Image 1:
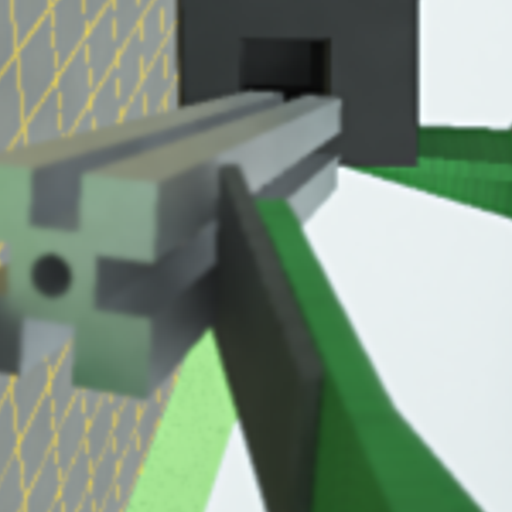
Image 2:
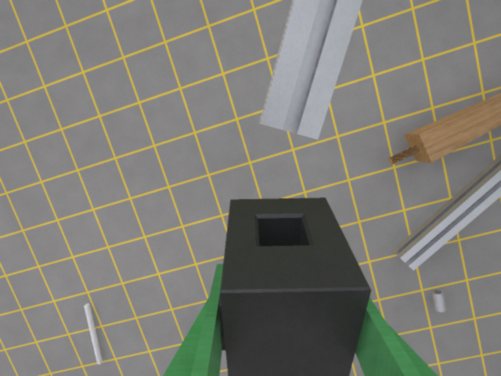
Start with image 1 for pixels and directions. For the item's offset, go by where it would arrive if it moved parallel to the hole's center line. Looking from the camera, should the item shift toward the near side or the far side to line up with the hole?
Far side
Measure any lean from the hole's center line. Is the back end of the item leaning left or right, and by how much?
Left, 8°
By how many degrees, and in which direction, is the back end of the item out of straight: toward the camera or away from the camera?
20°, toward the camera
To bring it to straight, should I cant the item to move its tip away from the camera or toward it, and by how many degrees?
Tip toward the camera, 20°
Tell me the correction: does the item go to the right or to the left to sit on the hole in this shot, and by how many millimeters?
To the right, 1.8 millimeters
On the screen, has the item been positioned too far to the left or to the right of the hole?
It has been positioned too far to the left.
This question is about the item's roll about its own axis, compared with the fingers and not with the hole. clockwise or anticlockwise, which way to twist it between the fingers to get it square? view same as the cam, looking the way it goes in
anticlockwise
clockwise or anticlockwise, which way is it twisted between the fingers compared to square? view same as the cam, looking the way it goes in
clockwise
